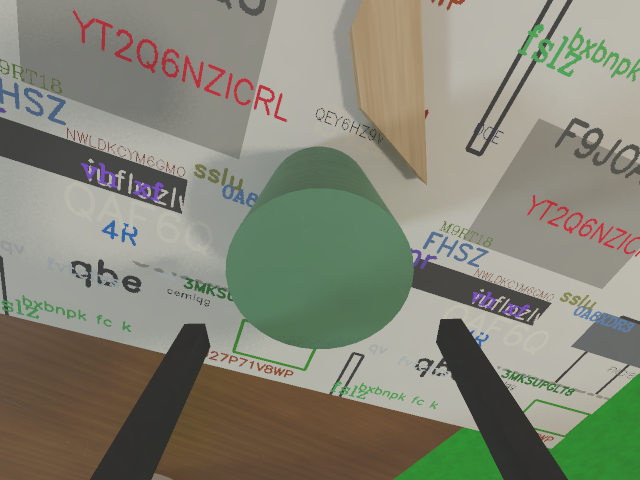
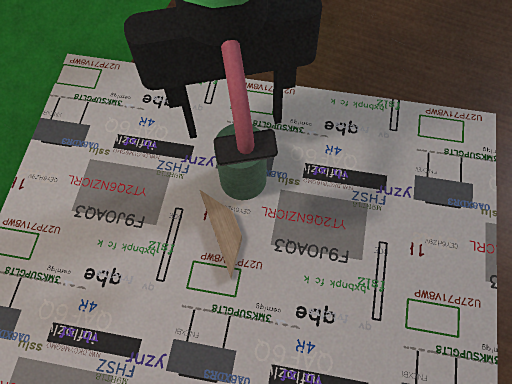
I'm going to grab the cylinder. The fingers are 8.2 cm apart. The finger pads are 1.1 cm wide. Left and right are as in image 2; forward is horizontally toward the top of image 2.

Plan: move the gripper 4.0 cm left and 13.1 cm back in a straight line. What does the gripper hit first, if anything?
The cylinder
